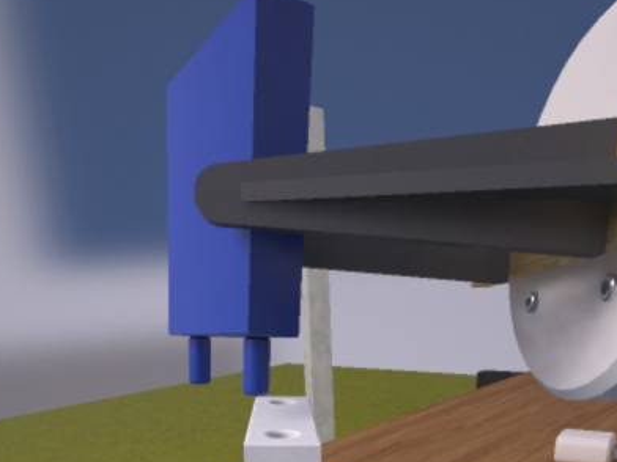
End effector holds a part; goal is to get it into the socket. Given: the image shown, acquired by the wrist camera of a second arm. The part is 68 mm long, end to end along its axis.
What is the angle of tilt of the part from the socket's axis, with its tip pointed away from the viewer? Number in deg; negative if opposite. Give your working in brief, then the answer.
If it were straight, the part would be seen about 81° from end-on
It's seen about 86° from end-on
Its rear end leans 86 - 81 = 5° away from the viewer, so its tip points toward the viewer
Final answer: -5

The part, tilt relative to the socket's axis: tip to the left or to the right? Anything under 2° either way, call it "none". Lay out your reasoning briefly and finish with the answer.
Tip at (224, 388)
50 mm back along its center line: (228, 148)
If it were straight, that would be at (216, 141)
The difference has a component of 11.1 px to the right
At about 4.87 px/mm, that's 11.1 / 4.87 = 2.3 mm
Its rear end leans asin(2.3 / 50) = 3° that way, so its tip points to the left
Final answer: Left

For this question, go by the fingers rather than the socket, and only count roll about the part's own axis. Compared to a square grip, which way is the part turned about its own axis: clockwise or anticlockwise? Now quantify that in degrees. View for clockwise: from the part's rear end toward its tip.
30° anticlockwise

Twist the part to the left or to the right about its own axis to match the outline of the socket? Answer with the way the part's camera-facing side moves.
Left

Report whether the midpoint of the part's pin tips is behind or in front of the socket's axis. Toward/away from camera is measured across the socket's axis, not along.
Behind

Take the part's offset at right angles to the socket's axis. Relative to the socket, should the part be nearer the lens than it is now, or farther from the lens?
Nearer

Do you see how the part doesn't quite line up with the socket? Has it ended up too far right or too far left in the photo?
It's ended up too far left.

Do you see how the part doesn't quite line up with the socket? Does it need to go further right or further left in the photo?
It needs to go further right.
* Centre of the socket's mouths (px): (282, 415)
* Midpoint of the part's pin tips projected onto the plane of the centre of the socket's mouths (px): (225, 403)
